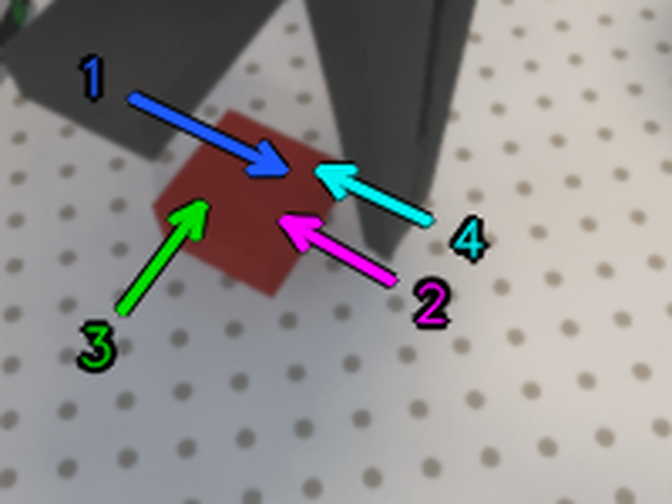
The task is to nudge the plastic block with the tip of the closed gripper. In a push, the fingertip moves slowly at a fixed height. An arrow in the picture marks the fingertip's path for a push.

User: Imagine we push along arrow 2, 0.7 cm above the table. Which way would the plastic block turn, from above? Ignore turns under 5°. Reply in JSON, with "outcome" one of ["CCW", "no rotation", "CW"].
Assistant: {"outcome": "no rotation"}
